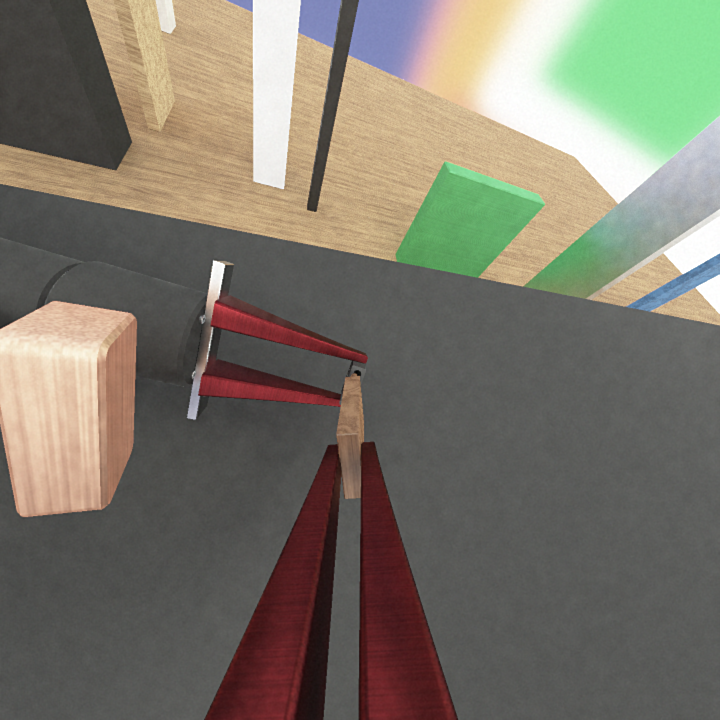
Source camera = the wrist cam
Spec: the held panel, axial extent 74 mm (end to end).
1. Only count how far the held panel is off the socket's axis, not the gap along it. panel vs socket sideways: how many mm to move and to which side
2.0 mm, left
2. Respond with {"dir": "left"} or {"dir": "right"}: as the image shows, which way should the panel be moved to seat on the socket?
{"dir": "left"}
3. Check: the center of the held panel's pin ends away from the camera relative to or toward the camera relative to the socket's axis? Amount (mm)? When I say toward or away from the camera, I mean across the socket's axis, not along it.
away, 1.7 mm
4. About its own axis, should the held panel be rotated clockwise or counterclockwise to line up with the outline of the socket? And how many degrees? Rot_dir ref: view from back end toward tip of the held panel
clockwise, 23 degrees
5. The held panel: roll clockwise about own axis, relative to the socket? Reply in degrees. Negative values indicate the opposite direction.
-23
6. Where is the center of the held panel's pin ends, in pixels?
[355, 390]
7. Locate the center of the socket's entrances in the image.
[352, 387]
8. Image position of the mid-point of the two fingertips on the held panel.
[351, 449]
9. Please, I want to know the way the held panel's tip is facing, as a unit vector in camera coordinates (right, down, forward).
[0.01, -0.30, 0.96]
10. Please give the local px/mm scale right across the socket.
1.6
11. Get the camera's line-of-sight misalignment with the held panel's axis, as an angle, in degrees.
24 degrees
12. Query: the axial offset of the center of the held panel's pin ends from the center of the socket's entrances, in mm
0.2 mm
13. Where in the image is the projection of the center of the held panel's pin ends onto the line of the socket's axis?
[352, 387]
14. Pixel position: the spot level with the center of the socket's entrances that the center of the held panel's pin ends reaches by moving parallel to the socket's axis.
[355, 390]
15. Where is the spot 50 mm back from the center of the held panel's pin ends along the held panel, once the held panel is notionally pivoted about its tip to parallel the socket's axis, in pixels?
[353, 432]
